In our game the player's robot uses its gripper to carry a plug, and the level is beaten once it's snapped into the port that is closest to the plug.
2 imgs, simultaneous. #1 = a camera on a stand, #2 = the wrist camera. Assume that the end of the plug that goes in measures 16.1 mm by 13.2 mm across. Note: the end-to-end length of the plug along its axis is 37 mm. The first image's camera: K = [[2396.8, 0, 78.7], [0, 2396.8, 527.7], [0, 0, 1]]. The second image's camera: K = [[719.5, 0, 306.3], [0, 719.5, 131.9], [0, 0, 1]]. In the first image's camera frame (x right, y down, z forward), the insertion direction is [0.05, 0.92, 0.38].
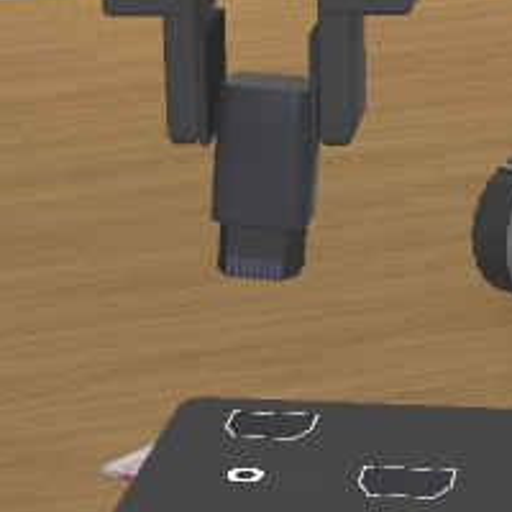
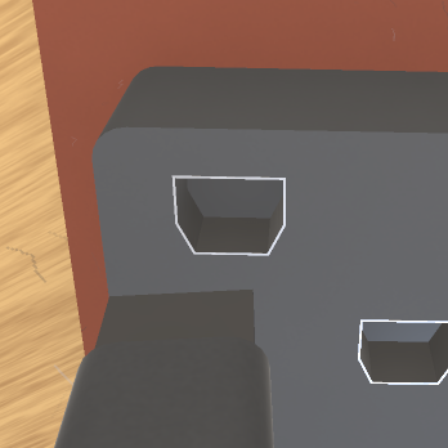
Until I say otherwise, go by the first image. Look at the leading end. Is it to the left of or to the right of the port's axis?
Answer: left
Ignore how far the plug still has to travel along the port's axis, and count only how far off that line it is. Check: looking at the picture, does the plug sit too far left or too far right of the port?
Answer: Too far left
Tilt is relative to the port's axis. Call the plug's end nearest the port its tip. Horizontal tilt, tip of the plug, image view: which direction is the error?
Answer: Left
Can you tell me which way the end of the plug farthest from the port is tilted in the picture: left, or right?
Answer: Right
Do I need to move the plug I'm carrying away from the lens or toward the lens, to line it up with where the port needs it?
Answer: I need to move it toward the lens.
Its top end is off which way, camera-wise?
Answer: Away from the camera.
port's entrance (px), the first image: (269, 425)
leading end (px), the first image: (258, 270)
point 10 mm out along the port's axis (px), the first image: (269, 378)
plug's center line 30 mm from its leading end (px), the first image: (269, 119)
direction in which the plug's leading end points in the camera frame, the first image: [-0.04, 0.93, 0.35]
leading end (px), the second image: (185, 338)
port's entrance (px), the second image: (230, 216)
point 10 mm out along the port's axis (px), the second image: (223, 254)
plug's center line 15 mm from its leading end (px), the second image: (174, 438)
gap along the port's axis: 31.1 mm
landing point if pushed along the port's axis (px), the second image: (215, 199)
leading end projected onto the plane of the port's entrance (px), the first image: (261, 419)
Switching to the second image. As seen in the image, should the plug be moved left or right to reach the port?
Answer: Right
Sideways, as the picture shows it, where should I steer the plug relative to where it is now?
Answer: Further right
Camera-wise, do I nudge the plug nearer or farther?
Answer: farther
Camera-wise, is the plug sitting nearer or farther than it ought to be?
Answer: nearer
